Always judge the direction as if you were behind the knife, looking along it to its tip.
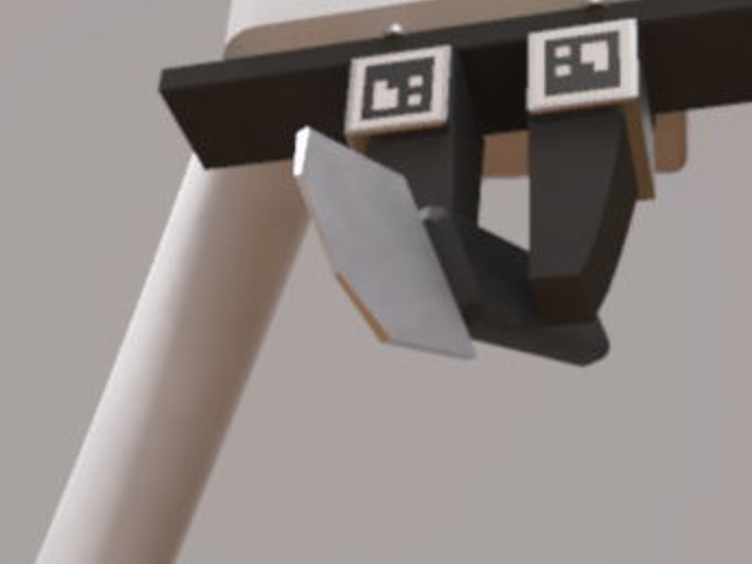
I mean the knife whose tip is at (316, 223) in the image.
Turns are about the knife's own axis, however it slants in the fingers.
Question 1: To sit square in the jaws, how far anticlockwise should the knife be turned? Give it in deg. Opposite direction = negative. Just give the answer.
19
